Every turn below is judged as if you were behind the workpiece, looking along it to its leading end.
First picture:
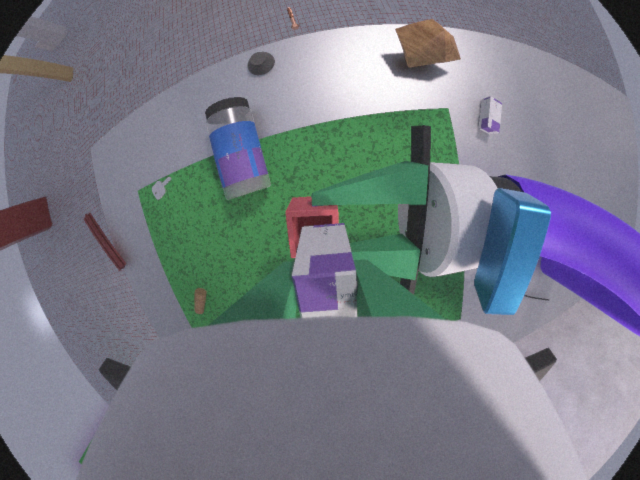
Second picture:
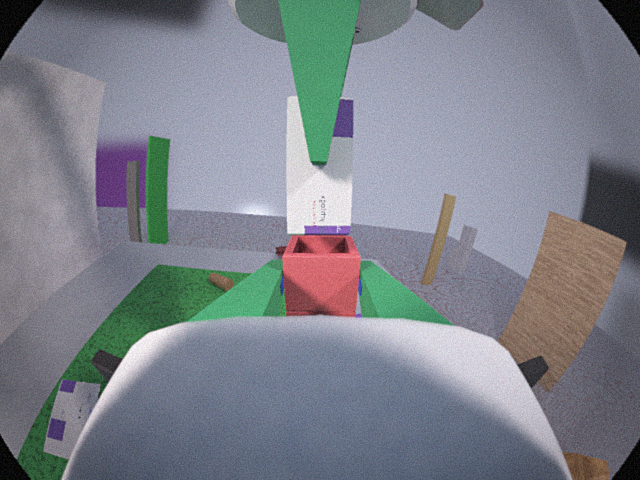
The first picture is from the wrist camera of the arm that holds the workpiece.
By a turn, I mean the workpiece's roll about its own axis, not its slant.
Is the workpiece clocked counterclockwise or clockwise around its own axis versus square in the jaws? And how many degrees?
counterclockwise, 4°

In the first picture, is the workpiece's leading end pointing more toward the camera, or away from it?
away
